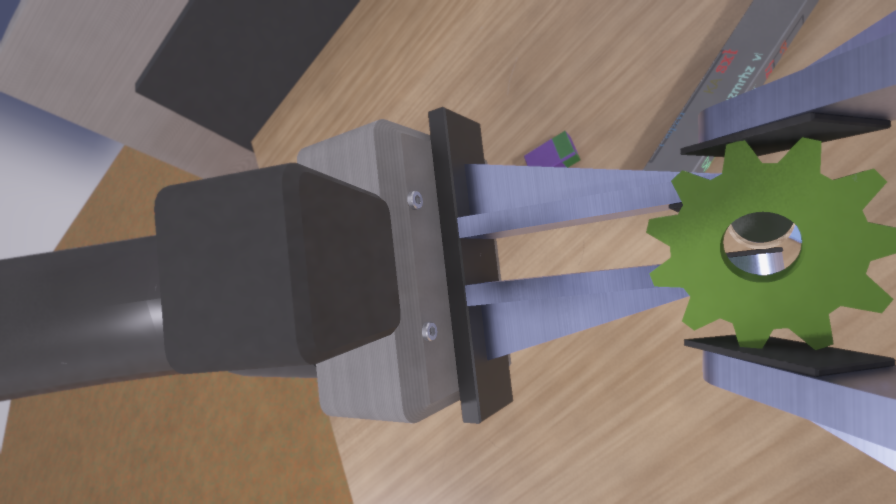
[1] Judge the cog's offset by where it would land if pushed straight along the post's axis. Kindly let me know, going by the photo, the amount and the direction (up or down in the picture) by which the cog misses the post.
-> Down, 4.3 mm
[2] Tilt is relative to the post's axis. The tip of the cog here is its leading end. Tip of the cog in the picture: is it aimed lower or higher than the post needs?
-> higher
